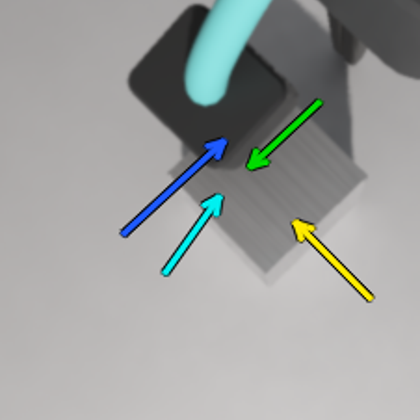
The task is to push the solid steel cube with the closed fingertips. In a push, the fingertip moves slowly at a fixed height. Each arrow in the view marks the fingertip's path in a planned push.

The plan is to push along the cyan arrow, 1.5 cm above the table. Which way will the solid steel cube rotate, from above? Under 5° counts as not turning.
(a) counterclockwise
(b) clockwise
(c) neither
b
